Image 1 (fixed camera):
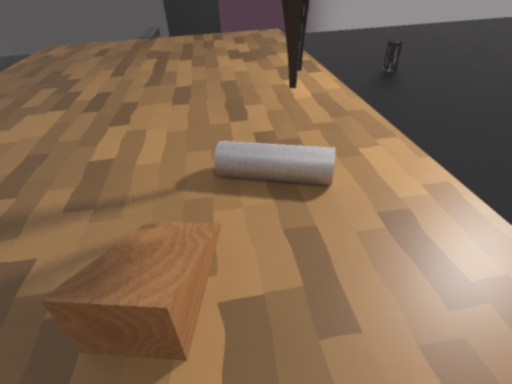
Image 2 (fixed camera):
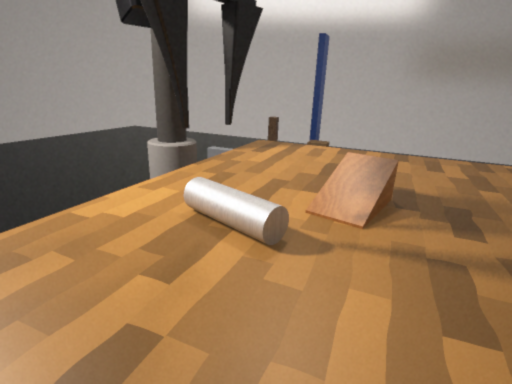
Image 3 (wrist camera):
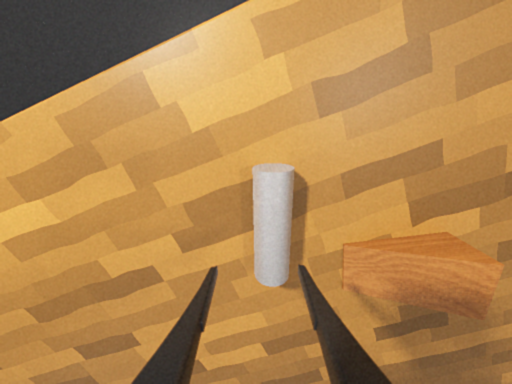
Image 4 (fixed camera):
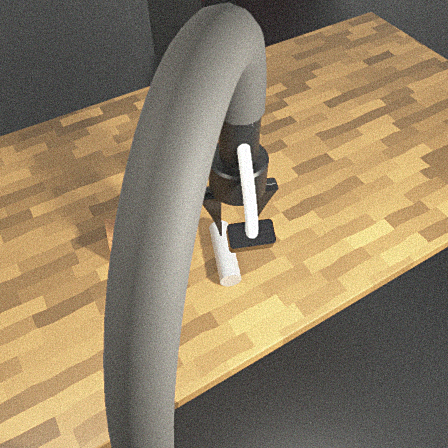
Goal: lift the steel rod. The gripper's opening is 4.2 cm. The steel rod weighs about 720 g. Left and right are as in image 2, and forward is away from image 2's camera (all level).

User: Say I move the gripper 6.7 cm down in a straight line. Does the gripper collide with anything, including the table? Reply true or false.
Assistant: true
